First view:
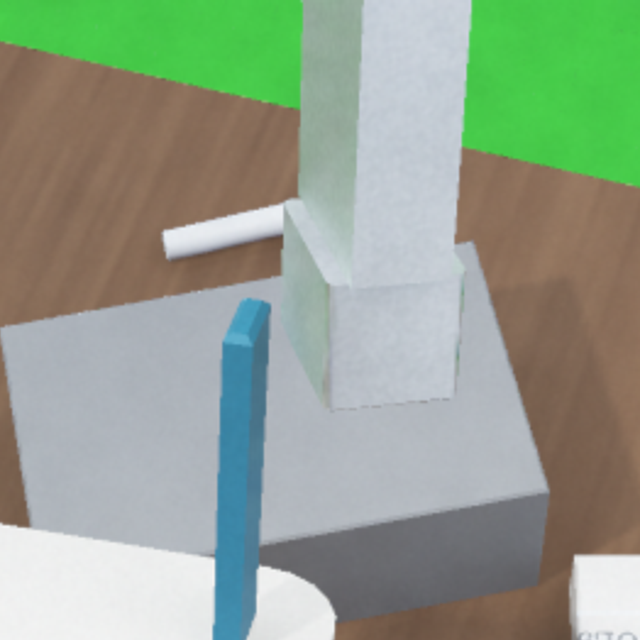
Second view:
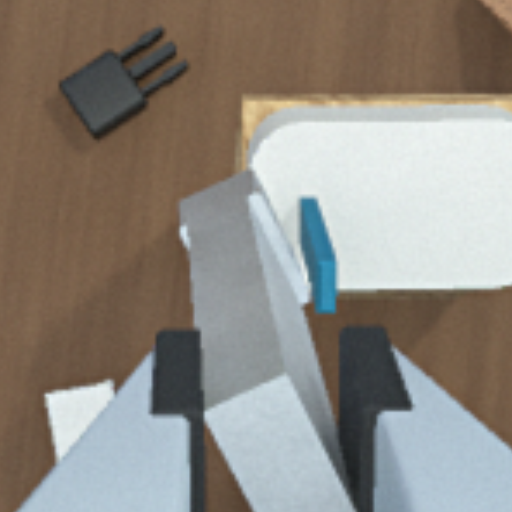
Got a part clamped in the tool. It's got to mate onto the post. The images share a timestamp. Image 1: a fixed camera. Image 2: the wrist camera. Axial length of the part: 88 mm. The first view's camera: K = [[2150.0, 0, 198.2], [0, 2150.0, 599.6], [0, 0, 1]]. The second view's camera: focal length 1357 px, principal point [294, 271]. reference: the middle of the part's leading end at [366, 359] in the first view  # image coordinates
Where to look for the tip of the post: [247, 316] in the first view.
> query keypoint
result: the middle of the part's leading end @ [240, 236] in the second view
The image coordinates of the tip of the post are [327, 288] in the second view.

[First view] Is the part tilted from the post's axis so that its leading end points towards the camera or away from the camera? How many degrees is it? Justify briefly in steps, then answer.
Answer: If it were straight, the part would be seen about 59° from end-on
It's seen about 61° from end-on
Its rear end leans 61 - 59 = 2° away from the camera, so its leading end points towards the camera
=> towards, 2°
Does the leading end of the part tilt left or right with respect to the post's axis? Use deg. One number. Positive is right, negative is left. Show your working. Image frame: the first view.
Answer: Leading end at [366, 359]
30 mm back along its center line: [378, 103]
If it were straight, that would be at [386, 109]
The difference has a component of 7.8 px left
At about 9.7 px/mm, that's 7.8 / 9.7 = 0.8 mm
Its rear end leans asin(0.8 / 30) = 2° that way, so its leading end points right
=> +2
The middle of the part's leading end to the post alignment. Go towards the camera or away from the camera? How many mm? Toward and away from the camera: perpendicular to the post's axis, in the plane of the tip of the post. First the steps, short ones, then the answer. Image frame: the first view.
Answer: The first view: leading end at [366, 359], post at [247, 316]
The second view: leading end at [240, 236], post at [327, 288]
Let g be the gap along the axis, d the offset away from the first view's camera, and s the offset to the right in the first view
s ≈ 13.9 mm
In the first view it looks -4.3 mm out along the axis: 0.86 g + 0.51 d - 0.02 s = -4.3
In the second view it looks -13.0 mm out along the axis: 0.32 g + 0.94 d - 0.1 s = -13.0
Solving: g = 3.3 mm, d = -13.5 mm
=> away, 13.5 mm
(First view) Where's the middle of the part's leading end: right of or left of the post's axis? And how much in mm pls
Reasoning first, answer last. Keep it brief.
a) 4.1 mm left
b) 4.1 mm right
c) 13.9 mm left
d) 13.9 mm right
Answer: Leading end at [366, 359], post at [247, 316]
Gap along the axis ≈ 3.2 mm
Pushed straight on, it lands at [364, 383]
Its miss has a component of 120.6 px right
Scale that way ≈ 8.69 px/mm
Offset = 120.6 / 8.69 = 13.9 mm
=> d
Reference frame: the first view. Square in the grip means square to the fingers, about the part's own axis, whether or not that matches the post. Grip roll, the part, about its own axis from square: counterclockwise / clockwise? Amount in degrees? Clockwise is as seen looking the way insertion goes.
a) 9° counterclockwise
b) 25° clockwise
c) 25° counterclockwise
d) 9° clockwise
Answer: c
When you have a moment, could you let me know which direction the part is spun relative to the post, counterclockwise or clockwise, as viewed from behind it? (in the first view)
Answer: Counterclockwise
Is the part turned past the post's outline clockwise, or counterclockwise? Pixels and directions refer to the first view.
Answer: counterclockwise
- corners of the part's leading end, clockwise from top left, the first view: [279, 321], [404, 309], [458, 399], [324, 413]
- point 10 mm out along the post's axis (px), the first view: [250, 240]
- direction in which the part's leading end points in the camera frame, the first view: [0.00, 0.82, 0.58]
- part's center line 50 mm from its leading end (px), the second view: [261, 347]
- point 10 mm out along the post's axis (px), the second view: [332, 306]
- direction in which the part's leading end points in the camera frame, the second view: [-0.10, -0.34, 0.94]
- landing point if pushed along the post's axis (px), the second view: [239, 231]
